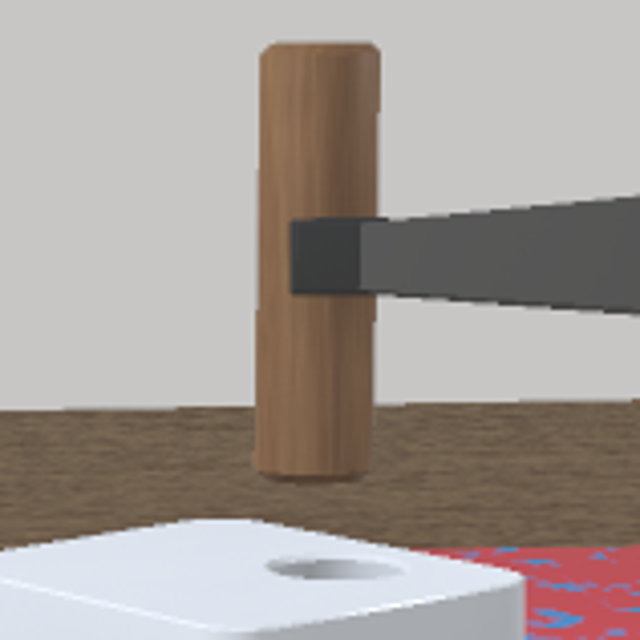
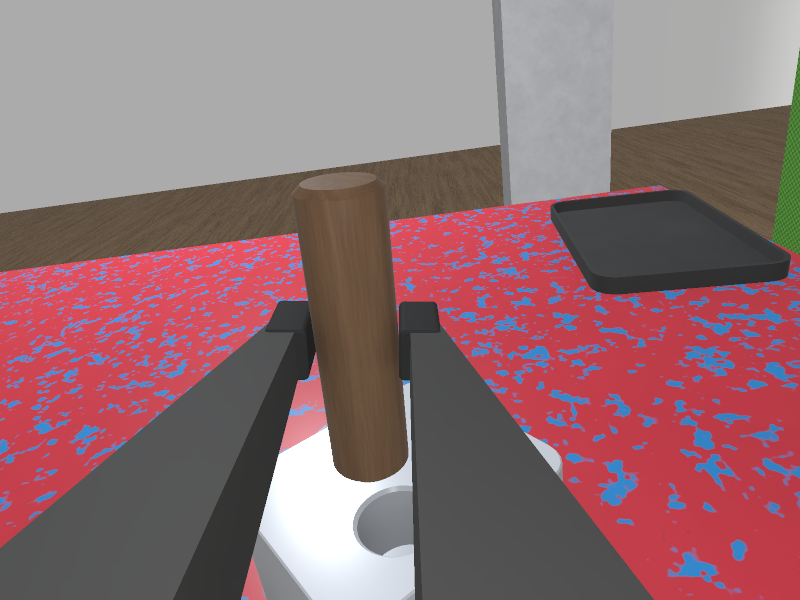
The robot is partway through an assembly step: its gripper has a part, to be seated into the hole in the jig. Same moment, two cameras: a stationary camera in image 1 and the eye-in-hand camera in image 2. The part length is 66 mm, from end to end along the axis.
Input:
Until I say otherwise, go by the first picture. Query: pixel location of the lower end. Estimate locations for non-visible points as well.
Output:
[312, 479]
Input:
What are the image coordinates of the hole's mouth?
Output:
[337, 566]
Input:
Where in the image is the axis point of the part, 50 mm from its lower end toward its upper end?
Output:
[318, 151]
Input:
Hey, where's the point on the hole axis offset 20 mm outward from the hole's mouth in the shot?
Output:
[339, 439]
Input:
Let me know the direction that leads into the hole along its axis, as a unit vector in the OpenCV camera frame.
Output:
[0.04, 0.97, 0.22]
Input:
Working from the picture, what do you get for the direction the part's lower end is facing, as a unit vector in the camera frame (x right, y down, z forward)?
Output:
[0.02, 0.99, 0.16]
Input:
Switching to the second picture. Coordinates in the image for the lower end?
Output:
[371, 460]
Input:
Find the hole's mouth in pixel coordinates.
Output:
[398, 518]
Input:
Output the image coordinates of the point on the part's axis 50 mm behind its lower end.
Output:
[347, 262]
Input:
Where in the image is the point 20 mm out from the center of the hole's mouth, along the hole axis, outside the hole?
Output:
[386, 452]
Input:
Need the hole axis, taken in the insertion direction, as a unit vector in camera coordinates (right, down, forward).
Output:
[0.13, 0.91, 0.40]
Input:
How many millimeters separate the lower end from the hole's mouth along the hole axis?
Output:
14.7 mm
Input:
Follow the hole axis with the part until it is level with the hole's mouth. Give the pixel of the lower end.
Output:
[380, 507]
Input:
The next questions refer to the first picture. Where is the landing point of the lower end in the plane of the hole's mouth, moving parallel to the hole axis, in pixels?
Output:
[311, 572]
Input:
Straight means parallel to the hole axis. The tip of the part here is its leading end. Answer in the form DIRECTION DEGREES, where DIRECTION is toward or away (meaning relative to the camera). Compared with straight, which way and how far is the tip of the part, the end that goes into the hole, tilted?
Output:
toward 3
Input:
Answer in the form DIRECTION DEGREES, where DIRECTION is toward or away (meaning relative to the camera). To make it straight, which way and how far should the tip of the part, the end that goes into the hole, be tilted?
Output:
away 3
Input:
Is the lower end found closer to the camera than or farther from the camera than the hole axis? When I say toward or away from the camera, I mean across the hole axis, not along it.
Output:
closer
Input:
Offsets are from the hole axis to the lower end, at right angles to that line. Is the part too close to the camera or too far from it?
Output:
Too close
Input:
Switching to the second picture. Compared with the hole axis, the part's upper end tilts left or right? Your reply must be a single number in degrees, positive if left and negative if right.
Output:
-3
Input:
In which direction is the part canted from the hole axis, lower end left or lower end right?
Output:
left
